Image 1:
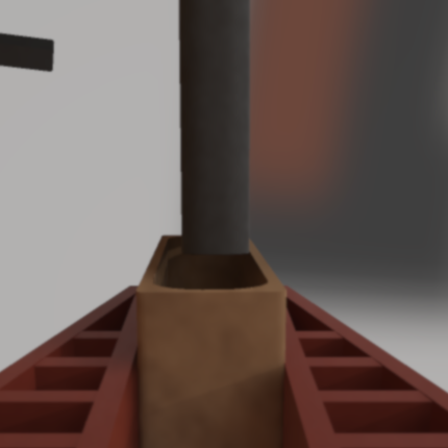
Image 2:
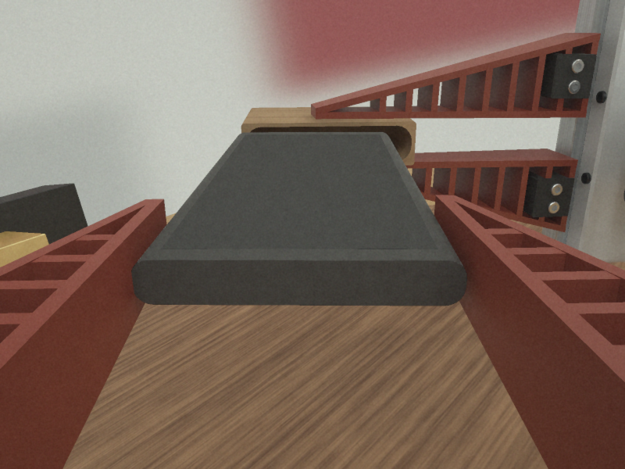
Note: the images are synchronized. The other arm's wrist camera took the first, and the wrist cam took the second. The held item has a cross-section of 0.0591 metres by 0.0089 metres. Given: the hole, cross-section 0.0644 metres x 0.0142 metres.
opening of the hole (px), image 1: x=207, y=255
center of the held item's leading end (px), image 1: x=211, y=241
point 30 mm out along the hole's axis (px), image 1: x=206, y=54
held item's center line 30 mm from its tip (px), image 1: x=210, y=52
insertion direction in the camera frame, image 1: [0.00, 0.98, 0.20]
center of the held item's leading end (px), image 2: x=312, y=143
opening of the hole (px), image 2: x=329, y=144
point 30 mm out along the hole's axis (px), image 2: x=333, y=162
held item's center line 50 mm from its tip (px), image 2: x=309, y=176
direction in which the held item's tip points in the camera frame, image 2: [0.02, -0.35, 0.94]
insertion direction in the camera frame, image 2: [-0.02, -0.35, 0.94]
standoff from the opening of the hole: 2 mm
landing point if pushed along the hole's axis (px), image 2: x=312, y=142
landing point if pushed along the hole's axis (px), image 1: x=211, y=250

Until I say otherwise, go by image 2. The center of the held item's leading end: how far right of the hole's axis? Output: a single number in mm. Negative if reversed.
-6

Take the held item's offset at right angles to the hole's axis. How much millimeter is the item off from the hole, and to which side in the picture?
6 mm to the left

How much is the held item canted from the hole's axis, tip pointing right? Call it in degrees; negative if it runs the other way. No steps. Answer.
2.7

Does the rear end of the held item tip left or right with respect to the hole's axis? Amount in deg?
left, 2.7°

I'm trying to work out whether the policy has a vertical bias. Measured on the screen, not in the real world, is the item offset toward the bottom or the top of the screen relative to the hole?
Top

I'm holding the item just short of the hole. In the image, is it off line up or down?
up

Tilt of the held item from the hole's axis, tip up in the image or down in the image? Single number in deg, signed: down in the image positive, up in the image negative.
-0.2
